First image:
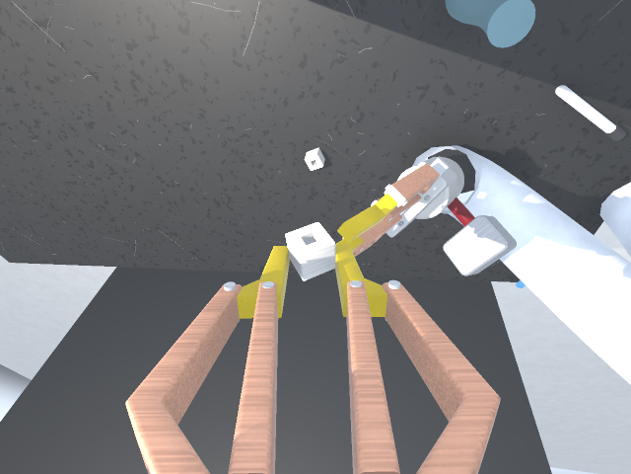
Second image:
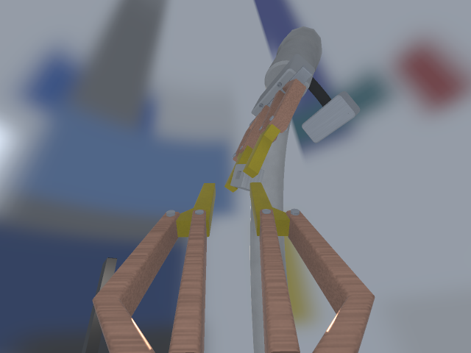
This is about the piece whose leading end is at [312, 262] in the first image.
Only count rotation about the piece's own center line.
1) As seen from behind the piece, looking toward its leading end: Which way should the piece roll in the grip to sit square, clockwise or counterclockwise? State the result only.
Clockwise

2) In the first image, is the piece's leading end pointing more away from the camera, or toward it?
Away
